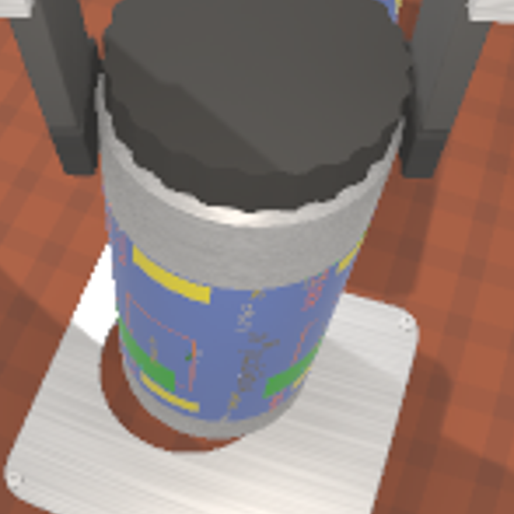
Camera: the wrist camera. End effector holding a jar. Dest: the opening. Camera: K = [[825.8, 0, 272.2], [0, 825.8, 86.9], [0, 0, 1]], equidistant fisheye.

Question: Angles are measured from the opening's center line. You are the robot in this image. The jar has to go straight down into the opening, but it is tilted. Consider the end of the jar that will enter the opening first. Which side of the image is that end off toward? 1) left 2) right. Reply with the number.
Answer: 1
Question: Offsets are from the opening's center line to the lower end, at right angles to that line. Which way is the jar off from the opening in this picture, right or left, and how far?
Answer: Right, 9.6 mm
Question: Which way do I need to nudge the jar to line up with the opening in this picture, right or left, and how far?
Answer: Left, 9.6 mm
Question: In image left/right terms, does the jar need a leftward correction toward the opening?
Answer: Yes
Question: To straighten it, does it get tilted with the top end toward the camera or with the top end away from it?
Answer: Top toward
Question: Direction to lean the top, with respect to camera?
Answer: Toward the camera.
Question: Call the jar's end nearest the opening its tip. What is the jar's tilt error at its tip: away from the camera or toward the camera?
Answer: The tip is off by 2.6° toward the camera.
